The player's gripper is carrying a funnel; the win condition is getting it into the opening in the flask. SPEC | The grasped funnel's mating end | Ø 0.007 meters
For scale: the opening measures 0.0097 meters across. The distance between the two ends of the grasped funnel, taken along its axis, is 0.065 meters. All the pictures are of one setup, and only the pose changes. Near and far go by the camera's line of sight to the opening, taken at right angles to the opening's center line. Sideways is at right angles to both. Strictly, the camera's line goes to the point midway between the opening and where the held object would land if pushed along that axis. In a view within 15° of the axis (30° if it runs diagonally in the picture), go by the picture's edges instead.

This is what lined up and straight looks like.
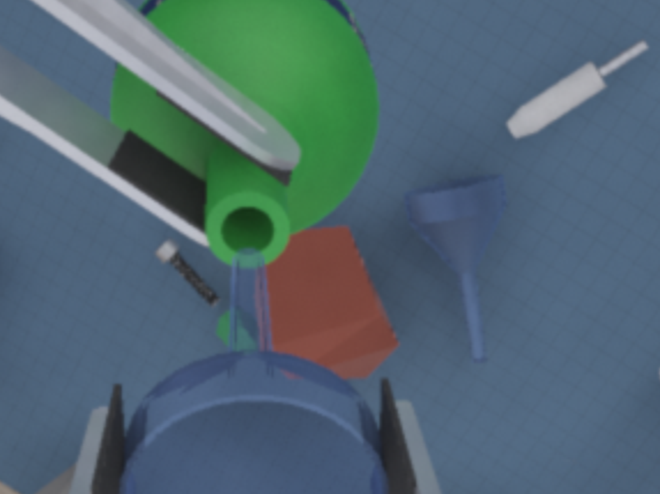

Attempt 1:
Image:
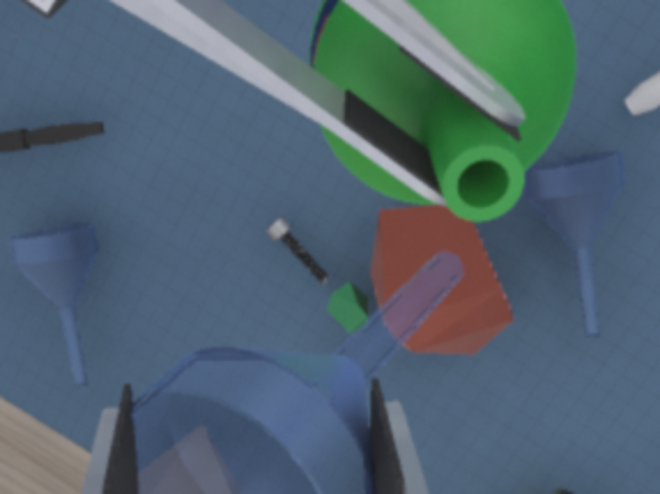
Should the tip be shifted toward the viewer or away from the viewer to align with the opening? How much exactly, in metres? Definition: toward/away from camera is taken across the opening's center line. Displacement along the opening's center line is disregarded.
away, 0.004 m
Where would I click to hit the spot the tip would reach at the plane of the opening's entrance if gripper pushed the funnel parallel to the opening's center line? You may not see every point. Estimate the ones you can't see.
(424, 183)
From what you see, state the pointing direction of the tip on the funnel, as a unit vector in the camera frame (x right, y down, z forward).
[0.55, -0.58, 0.60]

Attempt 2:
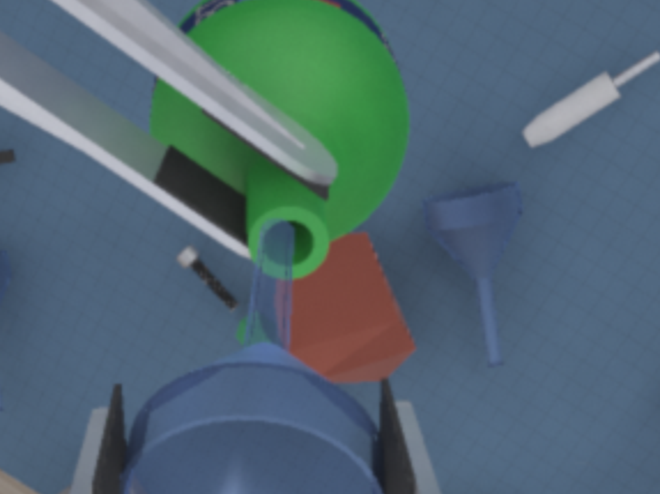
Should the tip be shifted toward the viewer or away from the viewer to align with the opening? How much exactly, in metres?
away, 0.012 m
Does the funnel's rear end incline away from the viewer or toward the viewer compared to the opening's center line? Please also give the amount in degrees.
away, 6°
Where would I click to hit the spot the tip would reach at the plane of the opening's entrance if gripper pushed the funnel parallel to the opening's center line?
(274, 184)
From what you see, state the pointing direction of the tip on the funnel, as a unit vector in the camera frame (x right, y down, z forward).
[0.06, -0.71, 0.70]
